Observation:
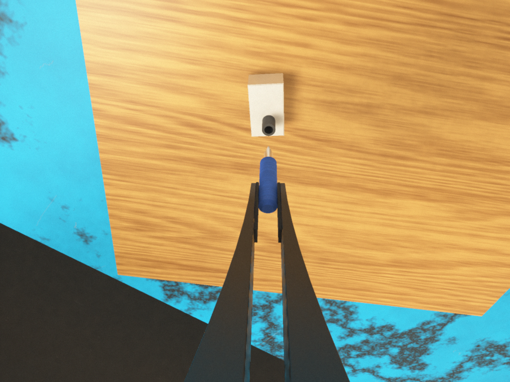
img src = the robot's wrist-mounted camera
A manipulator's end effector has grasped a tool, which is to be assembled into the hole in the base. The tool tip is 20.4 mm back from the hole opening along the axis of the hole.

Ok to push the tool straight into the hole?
Yes. It's lined up and straight, so slide it straight in.
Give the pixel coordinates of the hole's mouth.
(268, 129)
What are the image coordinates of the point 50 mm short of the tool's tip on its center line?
(267, 200)
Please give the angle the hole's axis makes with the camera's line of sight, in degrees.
30°
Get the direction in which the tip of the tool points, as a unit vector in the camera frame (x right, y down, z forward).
[0.03, -0.63, 0.77]
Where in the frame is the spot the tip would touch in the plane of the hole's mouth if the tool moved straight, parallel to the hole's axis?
(268, 130)
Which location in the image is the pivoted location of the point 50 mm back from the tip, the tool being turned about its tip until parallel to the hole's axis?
(268, 200)
